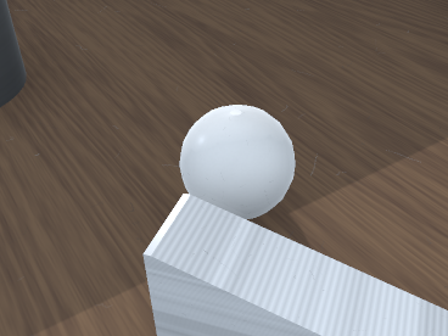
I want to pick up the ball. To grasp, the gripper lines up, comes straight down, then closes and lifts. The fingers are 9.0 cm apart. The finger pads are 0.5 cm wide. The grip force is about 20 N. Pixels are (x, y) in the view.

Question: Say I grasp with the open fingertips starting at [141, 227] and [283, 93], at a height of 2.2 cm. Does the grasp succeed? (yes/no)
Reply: yes
